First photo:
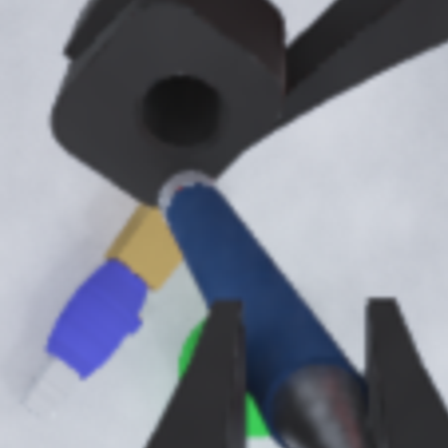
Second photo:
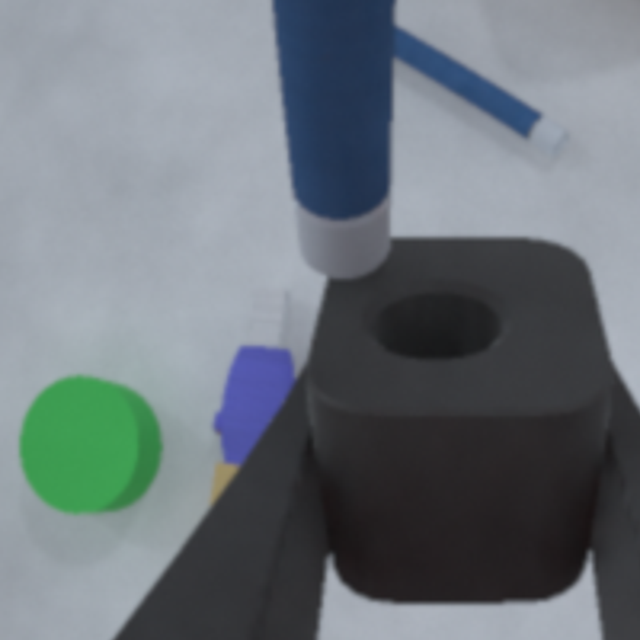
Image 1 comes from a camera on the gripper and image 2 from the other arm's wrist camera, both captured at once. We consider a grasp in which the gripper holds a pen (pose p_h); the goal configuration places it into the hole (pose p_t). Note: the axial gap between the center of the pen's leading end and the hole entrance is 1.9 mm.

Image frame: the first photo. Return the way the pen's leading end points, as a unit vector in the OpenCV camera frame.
[-0.25, -0.40, 0.88]

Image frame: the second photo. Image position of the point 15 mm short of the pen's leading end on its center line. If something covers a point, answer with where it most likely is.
[338, 127]

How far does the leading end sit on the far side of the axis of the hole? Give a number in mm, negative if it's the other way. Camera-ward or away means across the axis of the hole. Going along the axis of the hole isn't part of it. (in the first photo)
12

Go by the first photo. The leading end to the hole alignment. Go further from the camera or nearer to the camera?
nearer

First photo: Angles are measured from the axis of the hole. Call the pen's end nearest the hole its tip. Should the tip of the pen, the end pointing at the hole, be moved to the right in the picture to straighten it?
Yes

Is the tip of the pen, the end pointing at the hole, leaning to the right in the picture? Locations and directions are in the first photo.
No

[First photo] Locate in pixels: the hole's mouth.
[181, 114]

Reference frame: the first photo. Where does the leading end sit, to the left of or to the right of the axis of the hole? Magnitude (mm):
right, 3 mm

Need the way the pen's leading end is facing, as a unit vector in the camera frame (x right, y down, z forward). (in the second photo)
[-0.09, 0.42, 0.90]

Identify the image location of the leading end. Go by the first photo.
[188, 199]

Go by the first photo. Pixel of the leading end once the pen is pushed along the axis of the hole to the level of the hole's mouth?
[189, 191]

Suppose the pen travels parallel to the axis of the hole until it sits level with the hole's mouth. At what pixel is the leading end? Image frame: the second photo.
[346, 266]

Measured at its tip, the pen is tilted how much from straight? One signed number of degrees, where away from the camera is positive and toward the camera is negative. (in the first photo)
+23°

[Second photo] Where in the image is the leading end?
[345, 248]

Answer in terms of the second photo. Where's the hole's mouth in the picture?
[436, 316]

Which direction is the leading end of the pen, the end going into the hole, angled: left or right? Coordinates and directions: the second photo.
left

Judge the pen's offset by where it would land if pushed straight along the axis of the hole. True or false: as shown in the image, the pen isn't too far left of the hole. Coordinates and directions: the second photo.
False
